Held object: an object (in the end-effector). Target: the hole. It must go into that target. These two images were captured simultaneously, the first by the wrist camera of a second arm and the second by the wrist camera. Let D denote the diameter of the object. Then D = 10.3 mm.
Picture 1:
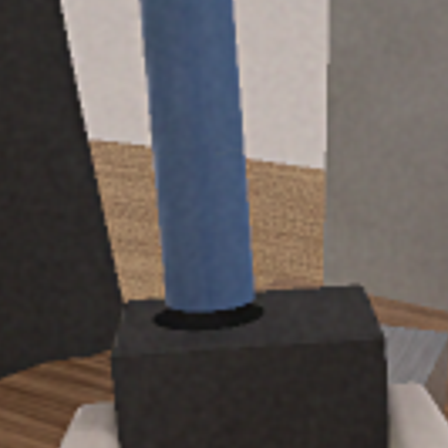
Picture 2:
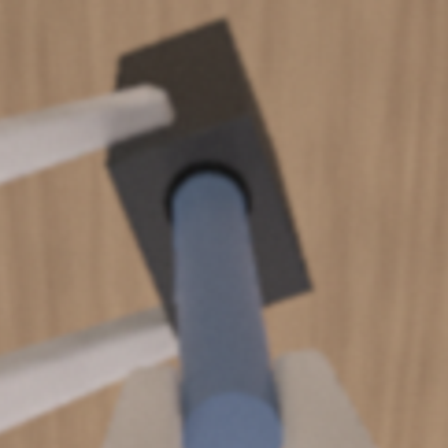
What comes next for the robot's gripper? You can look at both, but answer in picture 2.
It's lined up and straight, so guide it straight in.
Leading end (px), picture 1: (210, 299)
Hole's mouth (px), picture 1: (208, 315)
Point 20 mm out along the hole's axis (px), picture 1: (194, 144)
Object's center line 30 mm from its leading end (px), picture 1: (189, 39)
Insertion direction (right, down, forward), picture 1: [0.09, 0.91, 0.41]
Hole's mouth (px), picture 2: (207, 202)
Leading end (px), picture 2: (208, 208)
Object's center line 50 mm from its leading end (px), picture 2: (222, 341)
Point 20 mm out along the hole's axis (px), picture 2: (212, 247)
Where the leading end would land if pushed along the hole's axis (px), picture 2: (208, 204)
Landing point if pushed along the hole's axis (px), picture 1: (211, 315)
